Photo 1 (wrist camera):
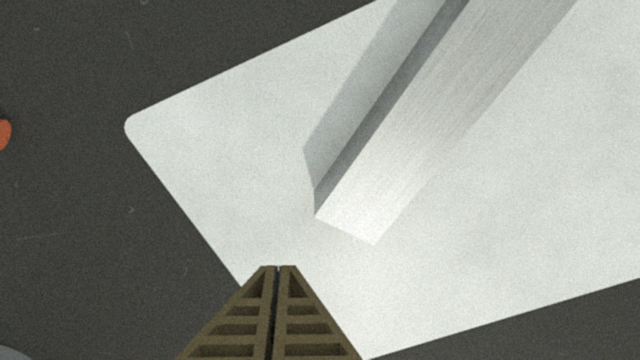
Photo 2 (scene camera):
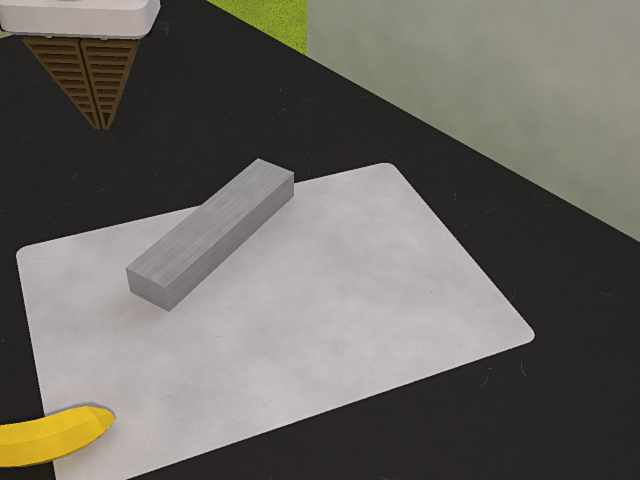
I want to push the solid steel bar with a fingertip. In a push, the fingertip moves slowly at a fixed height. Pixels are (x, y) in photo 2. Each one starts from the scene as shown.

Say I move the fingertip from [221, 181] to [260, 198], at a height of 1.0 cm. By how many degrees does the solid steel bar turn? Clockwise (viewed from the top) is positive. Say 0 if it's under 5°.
20

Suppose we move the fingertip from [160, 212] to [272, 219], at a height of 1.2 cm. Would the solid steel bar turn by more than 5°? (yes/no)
yes

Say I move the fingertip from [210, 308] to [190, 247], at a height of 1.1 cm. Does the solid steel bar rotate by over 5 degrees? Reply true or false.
true

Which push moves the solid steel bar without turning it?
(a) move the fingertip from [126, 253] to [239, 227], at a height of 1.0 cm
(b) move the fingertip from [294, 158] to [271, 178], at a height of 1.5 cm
(b)

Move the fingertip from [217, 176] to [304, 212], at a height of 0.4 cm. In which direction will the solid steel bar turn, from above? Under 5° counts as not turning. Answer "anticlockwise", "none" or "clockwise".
clockwise

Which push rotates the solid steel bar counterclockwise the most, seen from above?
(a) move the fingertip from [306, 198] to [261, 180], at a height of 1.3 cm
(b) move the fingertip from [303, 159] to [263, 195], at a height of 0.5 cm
(a)

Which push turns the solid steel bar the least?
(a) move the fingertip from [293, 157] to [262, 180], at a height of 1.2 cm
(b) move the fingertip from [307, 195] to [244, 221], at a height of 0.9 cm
(a)
